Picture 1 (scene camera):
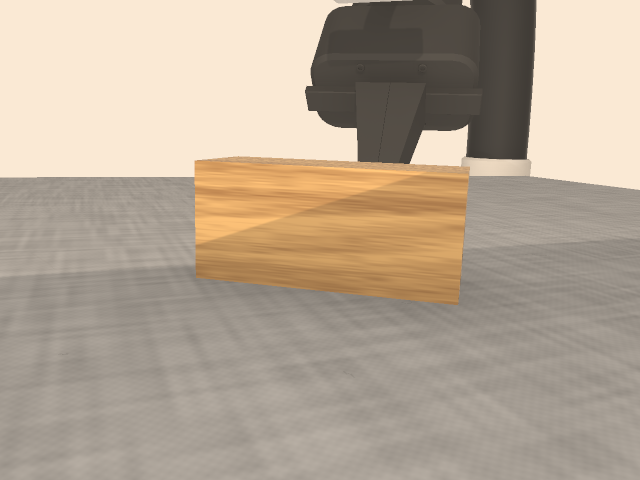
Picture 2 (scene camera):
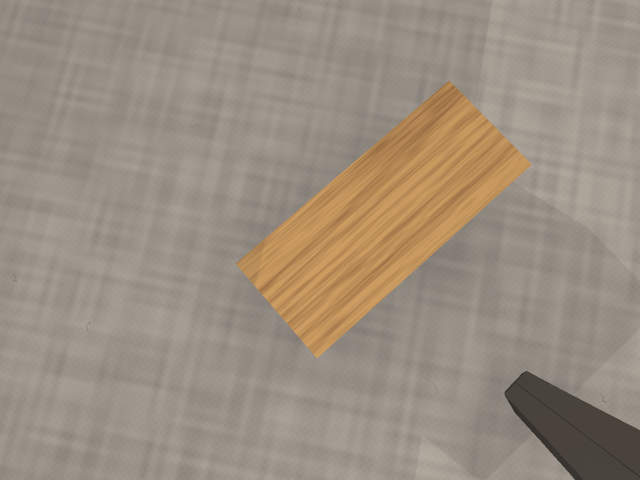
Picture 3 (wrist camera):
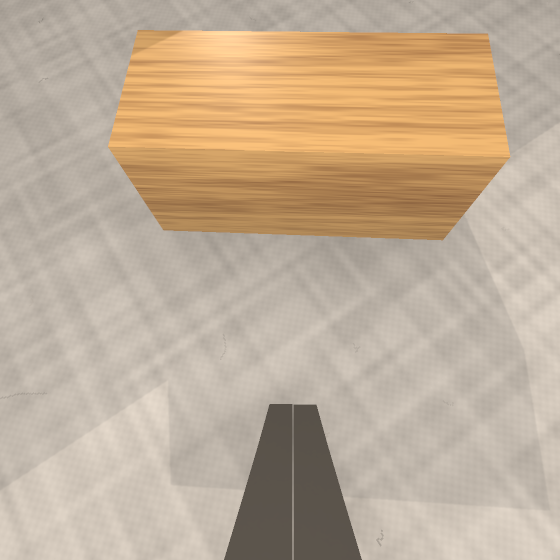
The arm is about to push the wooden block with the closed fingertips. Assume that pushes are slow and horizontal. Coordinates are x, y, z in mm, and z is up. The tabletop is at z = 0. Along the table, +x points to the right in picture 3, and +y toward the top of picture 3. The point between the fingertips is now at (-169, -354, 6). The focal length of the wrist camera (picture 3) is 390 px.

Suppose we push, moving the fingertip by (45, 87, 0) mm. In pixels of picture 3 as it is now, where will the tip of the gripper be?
(426, 138)

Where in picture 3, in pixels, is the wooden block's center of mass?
(304, 144)

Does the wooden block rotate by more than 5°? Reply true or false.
true

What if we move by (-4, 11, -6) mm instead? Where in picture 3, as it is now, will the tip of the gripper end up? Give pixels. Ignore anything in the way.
(277, 381)

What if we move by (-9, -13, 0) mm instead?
(254, 480)
